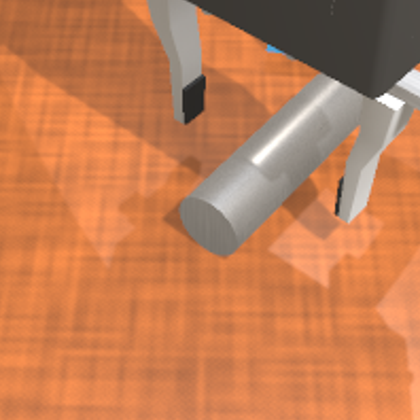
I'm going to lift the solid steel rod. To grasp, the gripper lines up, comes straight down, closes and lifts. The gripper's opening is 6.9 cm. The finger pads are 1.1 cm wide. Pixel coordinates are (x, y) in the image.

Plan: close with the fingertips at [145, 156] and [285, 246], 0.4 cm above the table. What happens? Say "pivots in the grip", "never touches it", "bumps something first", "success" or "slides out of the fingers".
success
